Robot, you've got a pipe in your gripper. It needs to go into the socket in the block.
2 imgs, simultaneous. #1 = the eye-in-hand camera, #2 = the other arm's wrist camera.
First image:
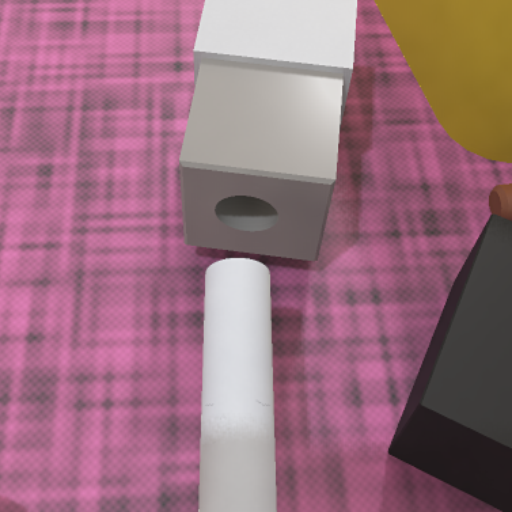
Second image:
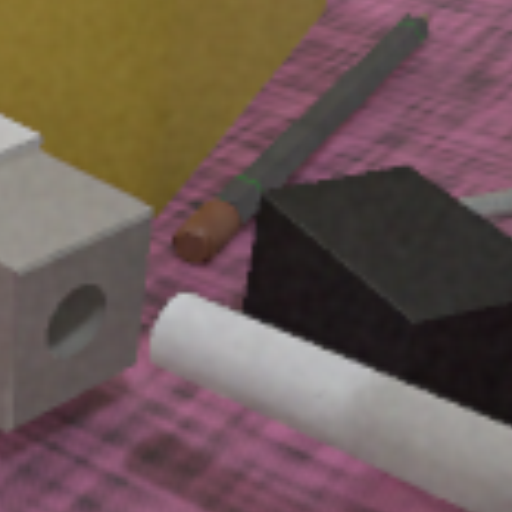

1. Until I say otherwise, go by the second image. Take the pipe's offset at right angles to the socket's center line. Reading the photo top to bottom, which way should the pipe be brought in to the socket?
Toward the bottom
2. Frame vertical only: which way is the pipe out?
Toward the top
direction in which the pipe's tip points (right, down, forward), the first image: [0.00, -0.81, 0.59]
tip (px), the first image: (237, 274)
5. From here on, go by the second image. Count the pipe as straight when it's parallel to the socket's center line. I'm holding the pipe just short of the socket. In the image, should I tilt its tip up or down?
Up
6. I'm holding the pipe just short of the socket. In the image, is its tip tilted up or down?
Down
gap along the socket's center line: 15.7 mm
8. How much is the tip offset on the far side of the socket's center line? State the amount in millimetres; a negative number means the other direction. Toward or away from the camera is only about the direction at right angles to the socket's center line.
-4.3
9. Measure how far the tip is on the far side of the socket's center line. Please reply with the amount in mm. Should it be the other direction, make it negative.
-4.3
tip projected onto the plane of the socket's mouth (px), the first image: (250, 191)
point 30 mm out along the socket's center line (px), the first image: (221, 378)
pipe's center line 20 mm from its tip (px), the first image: (237, 400)
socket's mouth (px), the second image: (76, 321)
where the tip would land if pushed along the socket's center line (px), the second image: (82, 276)
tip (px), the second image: (172, 329)
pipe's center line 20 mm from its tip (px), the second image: (319, 394)
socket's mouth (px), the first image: (246, 214)
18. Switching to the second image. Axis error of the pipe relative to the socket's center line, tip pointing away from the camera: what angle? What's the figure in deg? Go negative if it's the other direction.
-4.9
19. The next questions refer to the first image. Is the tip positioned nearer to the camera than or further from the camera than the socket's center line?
nearer
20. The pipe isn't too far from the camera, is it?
No, it isn't.
